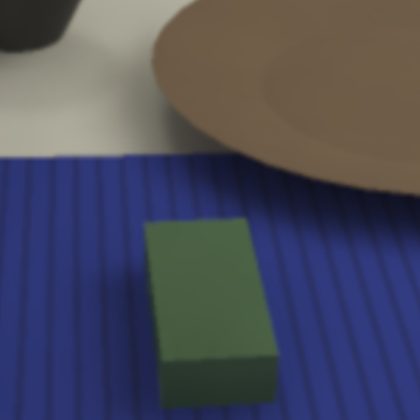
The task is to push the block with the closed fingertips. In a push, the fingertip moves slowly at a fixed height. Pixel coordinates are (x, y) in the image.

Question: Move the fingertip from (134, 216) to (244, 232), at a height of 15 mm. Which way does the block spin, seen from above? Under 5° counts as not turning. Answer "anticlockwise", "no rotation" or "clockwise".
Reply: clockwise
